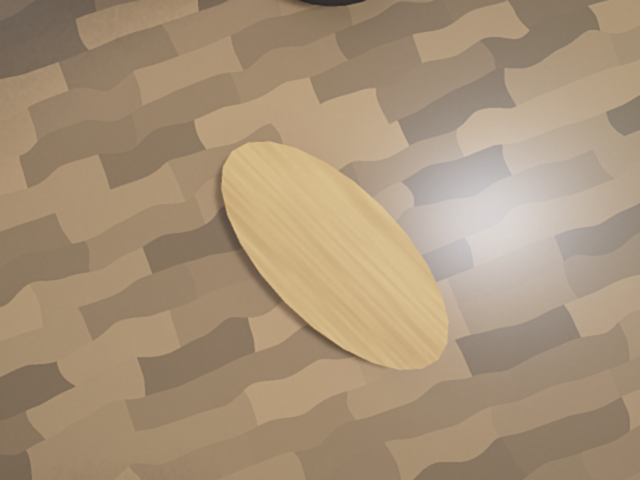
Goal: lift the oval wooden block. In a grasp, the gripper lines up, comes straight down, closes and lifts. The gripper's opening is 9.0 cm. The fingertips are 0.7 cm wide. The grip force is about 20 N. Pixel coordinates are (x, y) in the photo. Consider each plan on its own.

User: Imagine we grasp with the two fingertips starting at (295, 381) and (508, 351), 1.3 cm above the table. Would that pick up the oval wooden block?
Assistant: No

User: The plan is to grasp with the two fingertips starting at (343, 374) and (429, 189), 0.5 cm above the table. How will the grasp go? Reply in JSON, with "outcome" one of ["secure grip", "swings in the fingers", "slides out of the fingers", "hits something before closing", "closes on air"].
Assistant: {"outcome": "secure grip"}

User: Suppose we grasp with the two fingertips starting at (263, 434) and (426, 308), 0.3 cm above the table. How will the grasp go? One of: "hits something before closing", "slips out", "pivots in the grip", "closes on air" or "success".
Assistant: hits something before closing
